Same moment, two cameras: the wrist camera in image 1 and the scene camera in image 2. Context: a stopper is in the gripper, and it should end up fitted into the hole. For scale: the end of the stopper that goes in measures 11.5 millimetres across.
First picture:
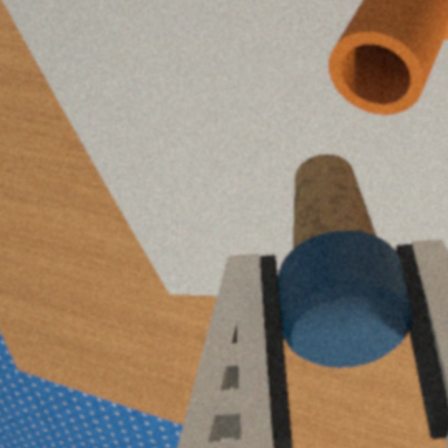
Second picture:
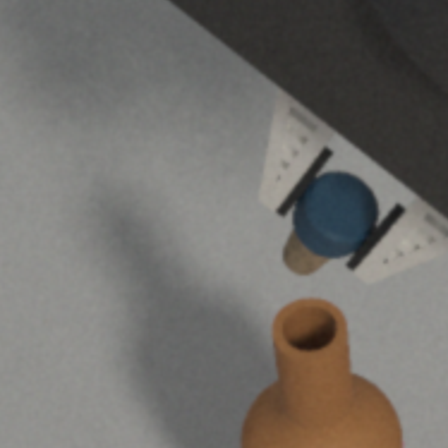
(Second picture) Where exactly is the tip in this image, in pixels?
(301, 256)
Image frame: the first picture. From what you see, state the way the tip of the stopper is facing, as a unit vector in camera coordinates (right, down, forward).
[-0.07, -0.77, 0.63]
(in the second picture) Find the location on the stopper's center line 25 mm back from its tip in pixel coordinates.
(337, 213)
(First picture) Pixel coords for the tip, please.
(324, 176)
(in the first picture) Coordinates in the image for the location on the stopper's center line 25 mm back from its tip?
(344, 306)
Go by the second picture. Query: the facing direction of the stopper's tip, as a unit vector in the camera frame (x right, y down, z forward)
[-0.40, 0.29, 0.87]
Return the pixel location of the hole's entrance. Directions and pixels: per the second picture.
(309, 328)
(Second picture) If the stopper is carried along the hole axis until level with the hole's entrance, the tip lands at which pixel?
(309, 329)
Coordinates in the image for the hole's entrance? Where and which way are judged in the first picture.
(375, 74)
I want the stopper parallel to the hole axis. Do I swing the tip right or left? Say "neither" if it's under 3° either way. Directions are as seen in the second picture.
Right
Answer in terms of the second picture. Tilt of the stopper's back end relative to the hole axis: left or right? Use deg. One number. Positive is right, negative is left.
19.4
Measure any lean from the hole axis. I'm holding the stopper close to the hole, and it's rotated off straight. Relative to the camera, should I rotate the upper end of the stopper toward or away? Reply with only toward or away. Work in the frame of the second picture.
away
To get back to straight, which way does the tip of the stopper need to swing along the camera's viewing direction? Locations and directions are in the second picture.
Toward the camera
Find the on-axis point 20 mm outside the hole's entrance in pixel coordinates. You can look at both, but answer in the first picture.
(340, 144)
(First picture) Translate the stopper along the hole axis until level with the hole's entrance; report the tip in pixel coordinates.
(375, 75)
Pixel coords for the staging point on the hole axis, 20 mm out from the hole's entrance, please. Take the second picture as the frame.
(304, 277)
